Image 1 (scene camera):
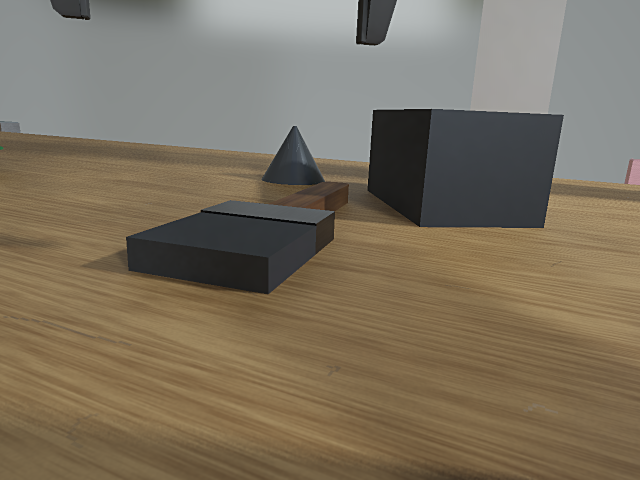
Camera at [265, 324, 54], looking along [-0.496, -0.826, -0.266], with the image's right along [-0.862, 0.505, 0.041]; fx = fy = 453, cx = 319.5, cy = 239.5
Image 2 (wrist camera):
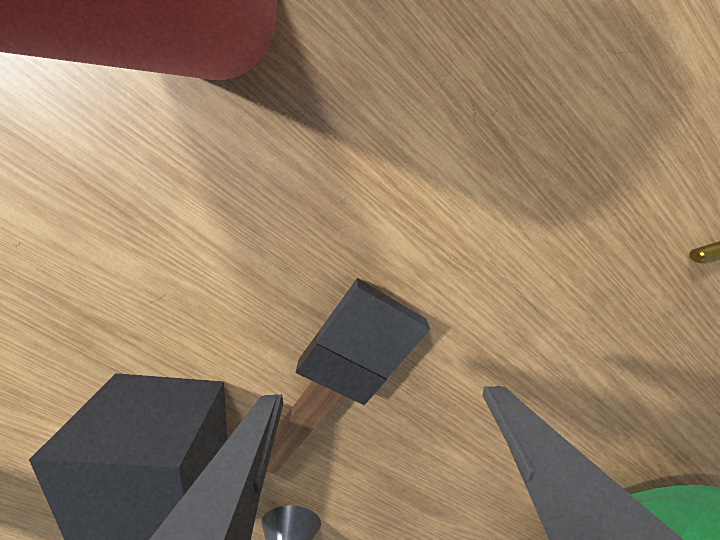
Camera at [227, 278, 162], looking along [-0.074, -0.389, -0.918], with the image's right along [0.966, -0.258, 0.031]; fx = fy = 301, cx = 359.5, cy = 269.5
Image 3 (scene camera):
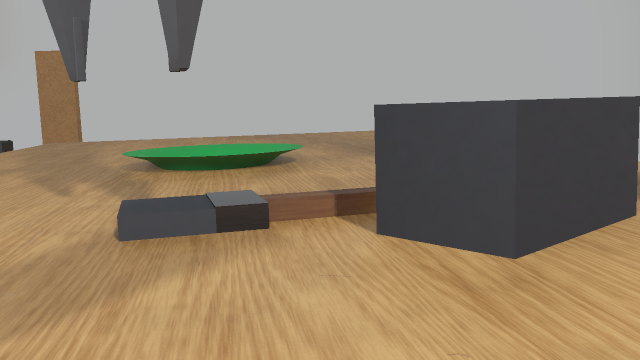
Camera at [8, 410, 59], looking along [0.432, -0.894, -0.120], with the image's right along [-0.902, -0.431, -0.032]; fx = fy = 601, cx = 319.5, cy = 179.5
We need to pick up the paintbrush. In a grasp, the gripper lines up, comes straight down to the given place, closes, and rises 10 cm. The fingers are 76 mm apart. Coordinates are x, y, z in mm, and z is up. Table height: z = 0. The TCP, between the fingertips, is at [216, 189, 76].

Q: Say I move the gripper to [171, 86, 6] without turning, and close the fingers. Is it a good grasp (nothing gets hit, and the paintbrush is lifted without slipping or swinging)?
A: No.

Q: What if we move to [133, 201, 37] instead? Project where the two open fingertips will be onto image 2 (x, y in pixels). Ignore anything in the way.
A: [135, 357] and [287, 351]

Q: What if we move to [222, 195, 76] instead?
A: [294, 383] and [499, 375]

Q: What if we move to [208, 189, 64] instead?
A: [271, 378] and [453, 372]

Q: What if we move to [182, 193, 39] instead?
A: [232, 349] and [385, 343]

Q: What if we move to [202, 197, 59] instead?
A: [255, 360] and [433, 353]

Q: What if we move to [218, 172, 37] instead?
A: [315, 361] and [460, 356]

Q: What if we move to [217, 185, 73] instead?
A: [291, 399] and [483, 392]
